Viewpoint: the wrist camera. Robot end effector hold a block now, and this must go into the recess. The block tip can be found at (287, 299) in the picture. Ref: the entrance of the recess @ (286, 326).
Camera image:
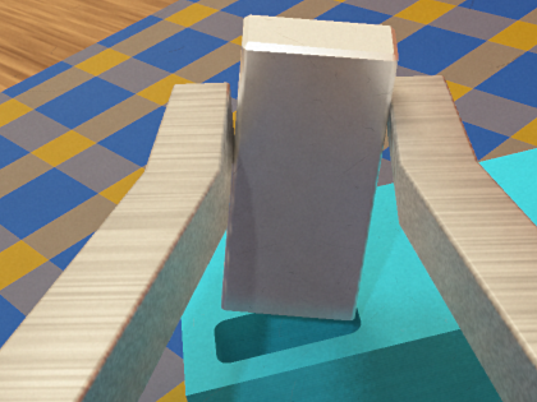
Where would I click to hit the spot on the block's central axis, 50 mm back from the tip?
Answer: (317, 57)

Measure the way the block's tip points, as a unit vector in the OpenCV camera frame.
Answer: [-0.06, 0.86, 0.50]

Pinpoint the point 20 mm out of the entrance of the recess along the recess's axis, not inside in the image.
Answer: (261, 228)

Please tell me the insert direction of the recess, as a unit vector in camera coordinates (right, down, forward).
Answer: [0.22, 0.92, 0.32]

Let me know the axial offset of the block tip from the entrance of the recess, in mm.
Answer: 7 mm

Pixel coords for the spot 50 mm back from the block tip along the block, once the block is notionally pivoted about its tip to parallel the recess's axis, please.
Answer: (220, 30)

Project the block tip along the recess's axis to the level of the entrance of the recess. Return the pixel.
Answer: (296, 334)

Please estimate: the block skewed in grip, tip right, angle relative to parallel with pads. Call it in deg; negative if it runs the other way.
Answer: -8

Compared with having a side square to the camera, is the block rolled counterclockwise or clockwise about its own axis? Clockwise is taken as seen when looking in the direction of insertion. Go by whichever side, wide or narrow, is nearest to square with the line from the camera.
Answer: Counterclockwise

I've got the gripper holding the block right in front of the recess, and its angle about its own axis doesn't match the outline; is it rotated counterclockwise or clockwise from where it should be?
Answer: It's rotated 8° clockwise from where it should be.

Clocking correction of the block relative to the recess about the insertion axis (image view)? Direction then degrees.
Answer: CCW 8 deg

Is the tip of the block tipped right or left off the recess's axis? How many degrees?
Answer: Left, 15°

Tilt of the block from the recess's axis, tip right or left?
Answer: Left

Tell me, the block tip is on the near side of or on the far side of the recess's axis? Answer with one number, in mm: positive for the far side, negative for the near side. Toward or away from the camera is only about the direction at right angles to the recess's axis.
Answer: -3

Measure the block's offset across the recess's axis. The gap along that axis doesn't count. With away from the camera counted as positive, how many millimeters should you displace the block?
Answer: 3 mm

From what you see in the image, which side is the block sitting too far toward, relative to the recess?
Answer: The right

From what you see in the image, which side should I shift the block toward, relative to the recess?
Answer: The left

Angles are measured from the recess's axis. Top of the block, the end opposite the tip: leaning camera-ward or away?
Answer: Camera-ward

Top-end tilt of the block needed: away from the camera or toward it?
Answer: The top end needs tilting 13° away from the camera.
